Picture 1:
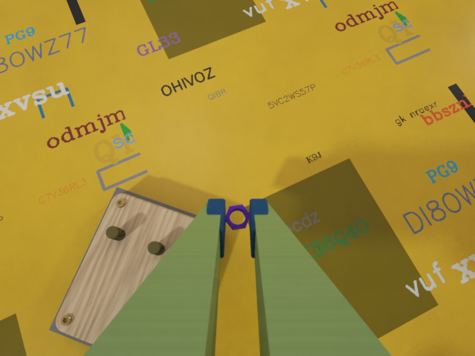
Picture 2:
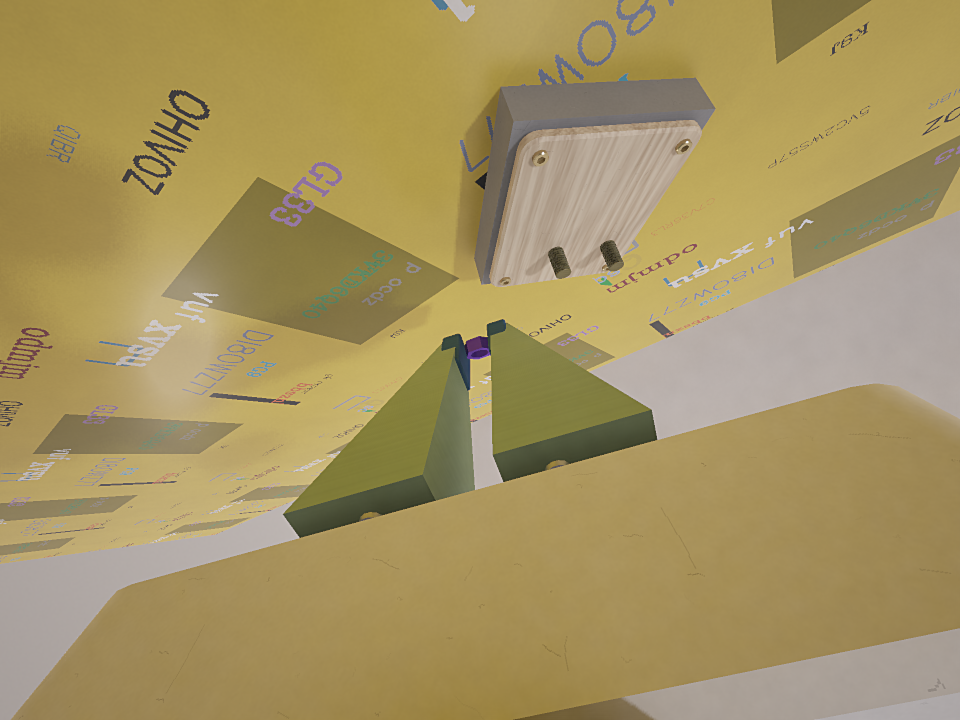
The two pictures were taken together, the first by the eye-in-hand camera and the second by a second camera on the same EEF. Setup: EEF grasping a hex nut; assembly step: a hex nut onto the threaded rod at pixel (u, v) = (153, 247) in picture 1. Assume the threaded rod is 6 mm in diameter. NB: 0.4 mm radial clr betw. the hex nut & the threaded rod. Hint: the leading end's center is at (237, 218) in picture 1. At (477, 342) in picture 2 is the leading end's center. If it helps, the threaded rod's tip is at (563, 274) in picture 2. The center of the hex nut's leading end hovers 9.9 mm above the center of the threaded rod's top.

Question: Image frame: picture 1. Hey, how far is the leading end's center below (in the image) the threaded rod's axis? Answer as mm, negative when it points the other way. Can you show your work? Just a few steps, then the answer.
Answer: Leading end at (237, 218), threaded rod at (153, 247)
Gap along the axis ≈ 9.9 mm
Pushed straight on, it lands at (237, 222)
Its miss has a component of 25.6 px toward the top of the picture
Scale that way ≈ 2.19 px/mm
Offset = 25.6 / 2.19 = 11.7 mm
So: -11.7

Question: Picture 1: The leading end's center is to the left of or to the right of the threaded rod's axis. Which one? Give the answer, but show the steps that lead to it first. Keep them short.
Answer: Leading end at (237, 218), threaded rod at (153, 247)
Gap along the axis ≈ 9.9 mm
Pushed straight on, it lands at (237, 222)
Its miss has a component of 82.5 px to the right
Scale that way ≈ 2.17 px/mm
Offset = 82.5 / 2.17 = 38.0 mm
So: right
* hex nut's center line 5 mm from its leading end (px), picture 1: (237, 216)
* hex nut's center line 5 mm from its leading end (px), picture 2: (479, 353)
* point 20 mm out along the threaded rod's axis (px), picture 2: (581, 322)
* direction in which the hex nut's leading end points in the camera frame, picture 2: [-0.21, -0.90, 0.37]
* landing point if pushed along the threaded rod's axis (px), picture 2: (471, 319)

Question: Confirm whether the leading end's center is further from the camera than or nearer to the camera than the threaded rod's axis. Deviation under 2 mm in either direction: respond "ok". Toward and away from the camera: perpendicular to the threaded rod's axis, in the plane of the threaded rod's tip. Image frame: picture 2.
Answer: further

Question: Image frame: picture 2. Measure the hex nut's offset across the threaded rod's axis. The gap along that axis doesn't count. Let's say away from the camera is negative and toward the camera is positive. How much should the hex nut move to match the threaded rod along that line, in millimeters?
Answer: +11.6 mm
